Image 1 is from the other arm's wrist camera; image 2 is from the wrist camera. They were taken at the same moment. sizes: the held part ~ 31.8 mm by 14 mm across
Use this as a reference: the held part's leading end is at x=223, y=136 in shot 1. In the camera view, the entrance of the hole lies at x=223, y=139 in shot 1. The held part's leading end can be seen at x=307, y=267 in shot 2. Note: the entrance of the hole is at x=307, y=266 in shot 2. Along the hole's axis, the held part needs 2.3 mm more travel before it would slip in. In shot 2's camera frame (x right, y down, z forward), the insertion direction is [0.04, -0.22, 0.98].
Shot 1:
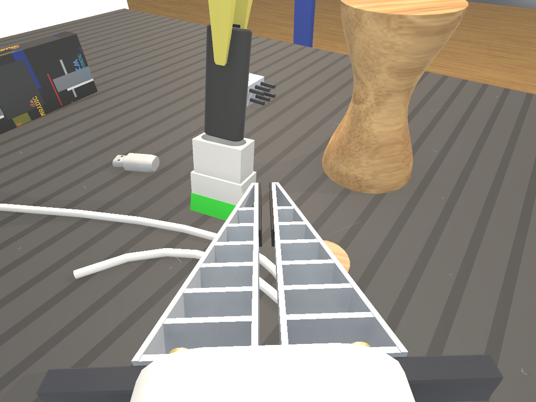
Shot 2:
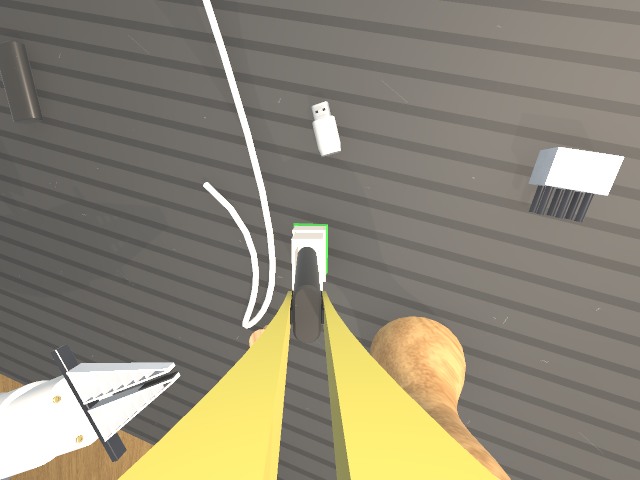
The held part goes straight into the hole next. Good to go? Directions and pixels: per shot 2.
No. Swing the held part's back end 4.0° to the left, pivoting on its leading end. Then push it straight in.
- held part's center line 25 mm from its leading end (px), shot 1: x=225, y=102
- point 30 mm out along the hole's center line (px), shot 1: x=223, y=99
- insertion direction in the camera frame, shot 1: [-0.06, 0.85, 0.52]
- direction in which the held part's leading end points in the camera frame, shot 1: [-0.11, 0.88, 0.47]
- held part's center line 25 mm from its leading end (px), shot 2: x=307, y=279
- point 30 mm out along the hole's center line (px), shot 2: x=304, y=280
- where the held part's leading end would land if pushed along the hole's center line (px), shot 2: x=307, y=266
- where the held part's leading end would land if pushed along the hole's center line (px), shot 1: x=223, y=139
